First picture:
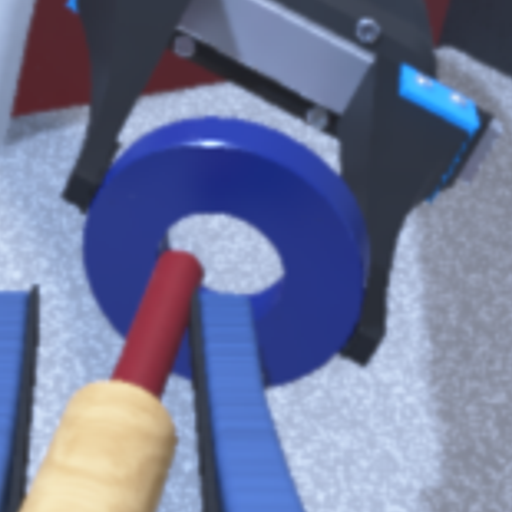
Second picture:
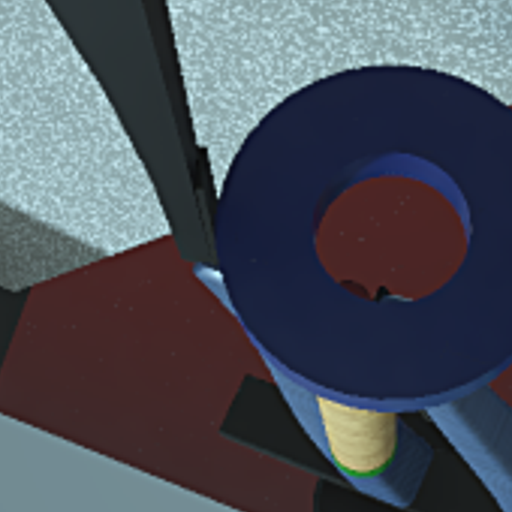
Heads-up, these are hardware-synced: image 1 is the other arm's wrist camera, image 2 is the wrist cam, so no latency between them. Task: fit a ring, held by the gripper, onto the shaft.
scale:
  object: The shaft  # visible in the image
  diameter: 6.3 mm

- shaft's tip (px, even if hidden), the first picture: [181, 268]
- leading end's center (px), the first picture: [219, 270]
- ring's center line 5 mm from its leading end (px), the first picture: [225, 250]
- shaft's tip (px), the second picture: [346, 303]
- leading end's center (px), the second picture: [391, 247]
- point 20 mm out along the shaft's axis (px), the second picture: [340, 254]
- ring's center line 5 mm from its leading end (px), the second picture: [391, 233]
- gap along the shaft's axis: 0.0094 m
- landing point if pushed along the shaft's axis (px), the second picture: [391, 270]
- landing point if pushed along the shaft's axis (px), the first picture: [205, 312]
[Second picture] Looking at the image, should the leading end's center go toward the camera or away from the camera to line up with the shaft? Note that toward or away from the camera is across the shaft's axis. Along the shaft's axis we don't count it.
toward
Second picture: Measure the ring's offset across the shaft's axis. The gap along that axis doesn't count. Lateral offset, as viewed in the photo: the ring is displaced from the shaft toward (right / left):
Right
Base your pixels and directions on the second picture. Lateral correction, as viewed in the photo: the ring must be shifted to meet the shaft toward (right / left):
Left
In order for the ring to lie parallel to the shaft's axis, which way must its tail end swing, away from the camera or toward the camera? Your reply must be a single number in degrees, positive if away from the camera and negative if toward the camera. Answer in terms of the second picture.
0
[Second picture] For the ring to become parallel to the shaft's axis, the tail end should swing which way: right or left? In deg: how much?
0°
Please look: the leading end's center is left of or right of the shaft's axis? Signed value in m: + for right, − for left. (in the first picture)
+0.0047
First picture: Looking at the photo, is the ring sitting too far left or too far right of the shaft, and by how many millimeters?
Too far right, 4.7 mm
